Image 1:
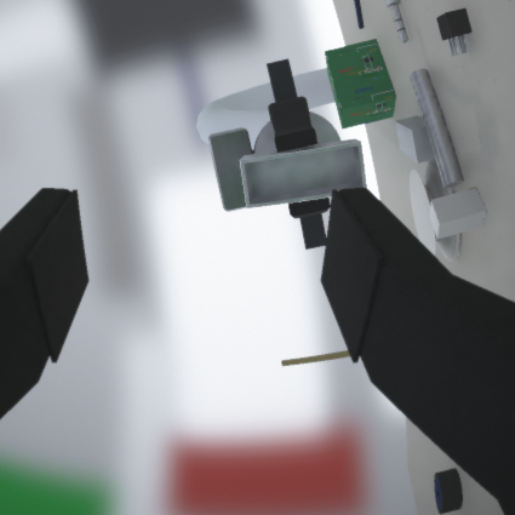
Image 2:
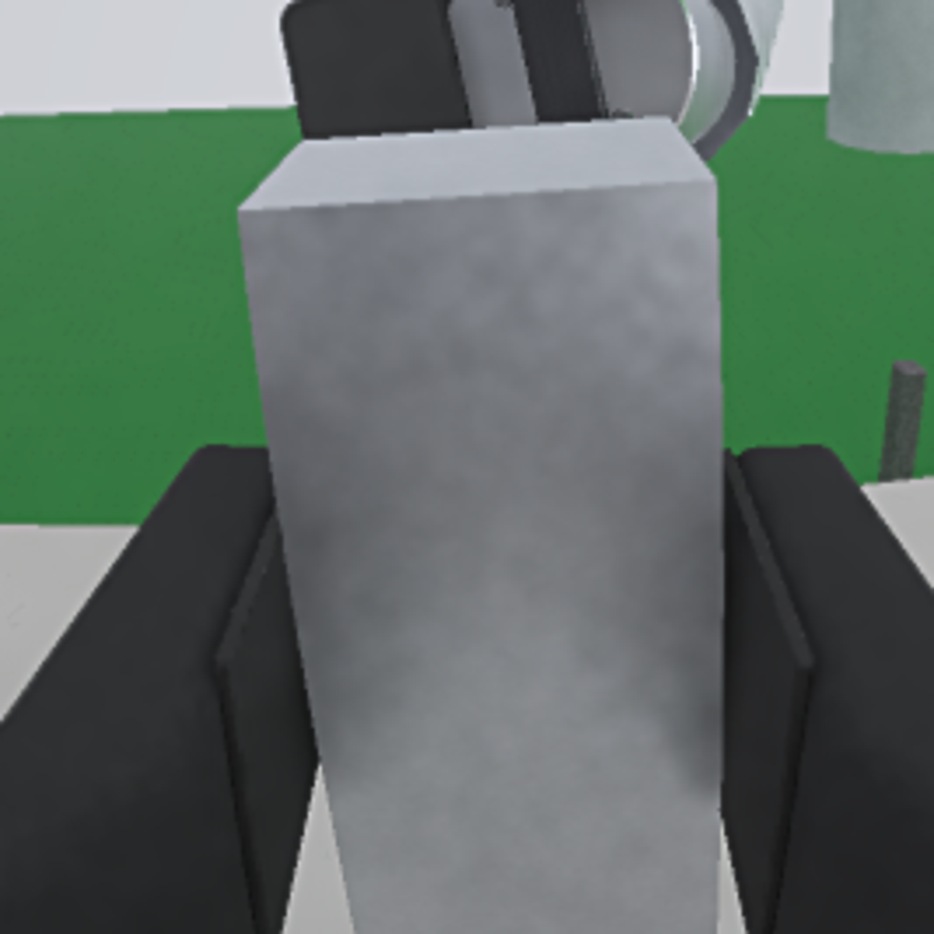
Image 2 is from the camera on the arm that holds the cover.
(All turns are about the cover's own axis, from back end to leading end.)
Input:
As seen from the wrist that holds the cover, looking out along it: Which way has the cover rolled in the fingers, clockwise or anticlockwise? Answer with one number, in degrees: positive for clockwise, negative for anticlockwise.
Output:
-3.9
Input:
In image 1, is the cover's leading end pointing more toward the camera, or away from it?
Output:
toward
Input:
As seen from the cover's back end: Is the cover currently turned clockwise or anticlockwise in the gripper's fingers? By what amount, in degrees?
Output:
anticlockwise, 3.9°
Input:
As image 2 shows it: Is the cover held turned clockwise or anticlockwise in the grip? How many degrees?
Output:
anticlockwise, 3.9°
